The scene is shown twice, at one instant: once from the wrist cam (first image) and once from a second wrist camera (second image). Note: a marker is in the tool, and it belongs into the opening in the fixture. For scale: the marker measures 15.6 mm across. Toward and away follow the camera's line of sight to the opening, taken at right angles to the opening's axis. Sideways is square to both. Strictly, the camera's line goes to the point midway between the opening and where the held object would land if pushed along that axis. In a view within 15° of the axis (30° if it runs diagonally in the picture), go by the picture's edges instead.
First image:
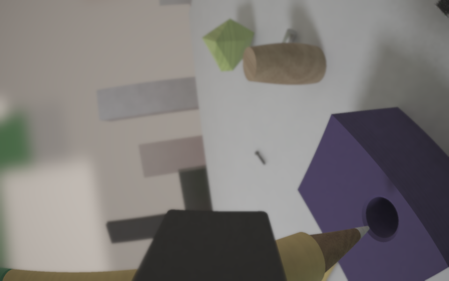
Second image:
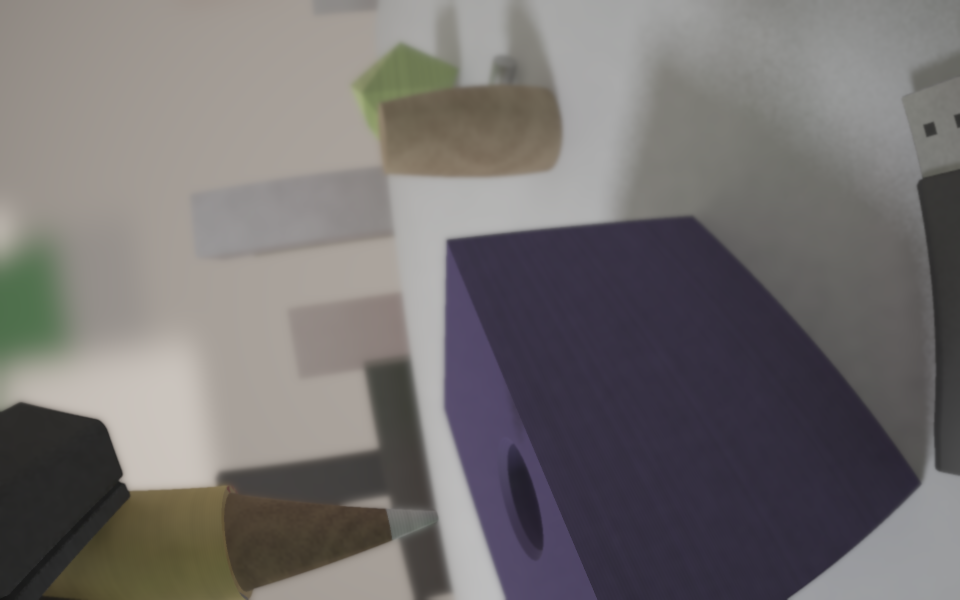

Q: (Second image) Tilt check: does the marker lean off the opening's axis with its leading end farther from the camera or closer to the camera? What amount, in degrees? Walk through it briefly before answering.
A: If it were straight, the marker would be seen about 85° from end-on
It's seen about 81° from end-on
Its tail end leans 85 - 81 = 4° closer to the camera, so its leading end points farther from the camera
Answer: Farther, 4°

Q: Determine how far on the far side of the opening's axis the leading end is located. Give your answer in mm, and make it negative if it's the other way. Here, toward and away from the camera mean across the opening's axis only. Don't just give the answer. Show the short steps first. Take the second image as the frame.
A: The second image: leading end at (438, 515), opening at (518, 499)
The first image: leading end at (367, 228), opening at (379, 219)
Let g be the gap along the axis, d the offset away from the second image's camera, and s the offset downward in the second image
s ≈ -0.4 mm
In the second image it looks 10.9 mm out along the axis: 0.97 g + 0.25 d = 10.9
In the first image it looks 5.0 mm out along the axis: 0.68 g + 0.72 d + 0.15 s = 5.0
Solving: g = 12.5 mm, d = -4.7 mm
Answer: -4.7

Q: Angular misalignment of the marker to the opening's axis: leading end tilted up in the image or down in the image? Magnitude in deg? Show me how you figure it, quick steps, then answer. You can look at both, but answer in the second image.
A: Leading end at (438, 515)
30 mm back along its center line: (217, 543)
If it were straight, that would be at (223, 547)
The difference has a component of 4.2 px up in the image
At about 7.36 px/mm, that's 4.2 / 7.36 = 0.6 mm
Its tail end leans asin(0.6 / 30) = 1° that way, so its leading end points down in the image
Answer: Down, 1°
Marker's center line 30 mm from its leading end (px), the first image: (296, 262)
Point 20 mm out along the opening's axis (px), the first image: (343, 239)
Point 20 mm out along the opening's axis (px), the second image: (384, 529)
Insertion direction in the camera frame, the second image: [0.96, -0.14, 0.25]
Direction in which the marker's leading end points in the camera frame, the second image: [0.95, -0.09, 0.31]
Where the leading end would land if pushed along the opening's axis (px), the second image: (525, 494)
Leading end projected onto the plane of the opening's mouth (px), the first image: (388, 215)
